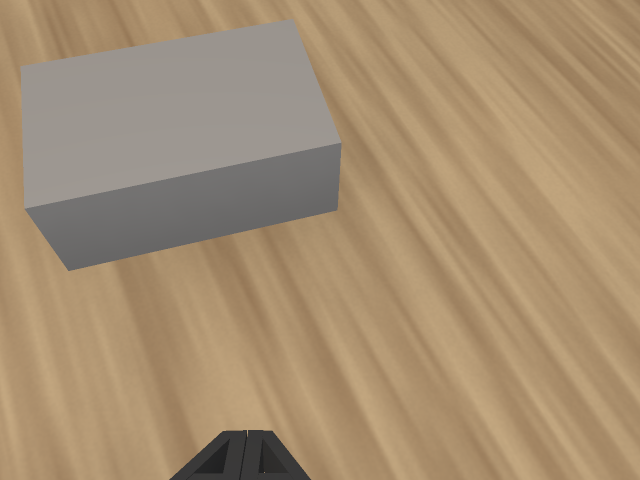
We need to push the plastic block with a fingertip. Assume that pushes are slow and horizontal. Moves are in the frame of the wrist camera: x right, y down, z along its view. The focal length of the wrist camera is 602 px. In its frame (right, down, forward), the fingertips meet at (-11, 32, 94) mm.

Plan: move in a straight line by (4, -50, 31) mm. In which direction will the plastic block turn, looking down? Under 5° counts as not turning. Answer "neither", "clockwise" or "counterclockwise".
counterclockwise

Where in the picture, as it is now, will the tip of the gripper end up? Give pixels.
(286, 154)

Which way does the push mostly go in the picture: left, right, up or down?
up

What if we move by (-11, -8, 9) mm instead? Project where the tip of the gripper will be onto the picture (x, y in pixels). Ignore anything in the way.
(192, 381)
